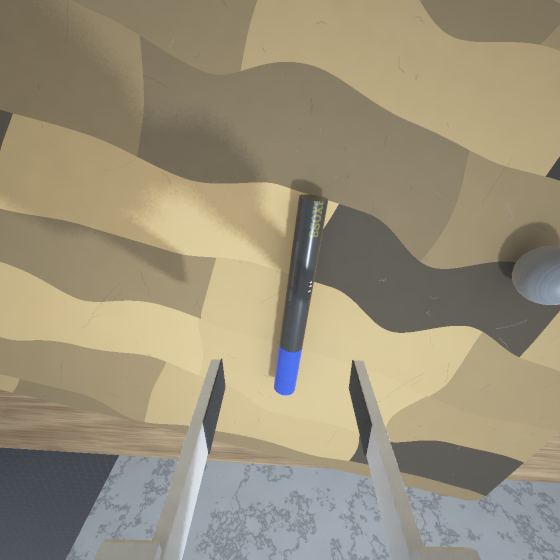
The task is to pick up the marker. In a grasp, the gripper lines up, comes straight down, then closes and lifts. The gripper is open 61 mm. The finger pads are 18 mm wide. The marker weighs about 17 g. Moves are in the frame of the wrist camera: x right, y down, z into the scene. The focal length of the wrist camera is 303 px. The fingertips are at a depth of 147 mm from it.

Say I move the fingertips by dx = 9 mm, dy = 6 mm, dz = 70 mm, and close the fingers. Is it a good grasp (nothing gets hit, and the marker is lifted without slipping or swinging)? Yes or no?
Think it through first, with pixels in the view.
Open fingertips: [254, 352] and [339, 352]
Their height above the table: 4 mm
Way in: clear.
The fingers overlap it by 12 mm from their tips.
Width at the pads: 17 mm
Once gripped, the pads press on it head-on.
Weight: about 17 g
Center of mass: [296, 308], 40 mm horizontally from the middle of where it's gripped
The pads can hold that.
Answer: Yes
